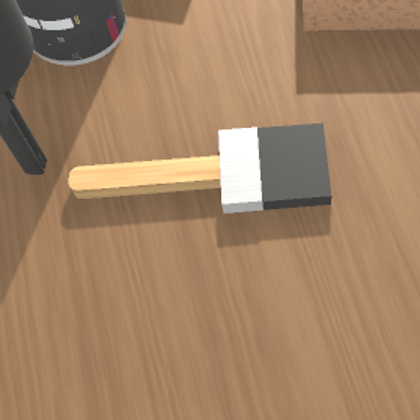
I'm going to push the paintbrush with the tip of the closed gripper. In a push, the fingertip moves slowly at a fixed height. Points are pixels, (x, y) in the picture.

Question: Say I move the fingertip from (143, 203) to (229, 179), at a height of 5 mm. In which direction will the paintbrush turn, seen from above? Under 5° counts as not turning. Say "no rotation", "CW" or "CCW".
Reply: no rotation
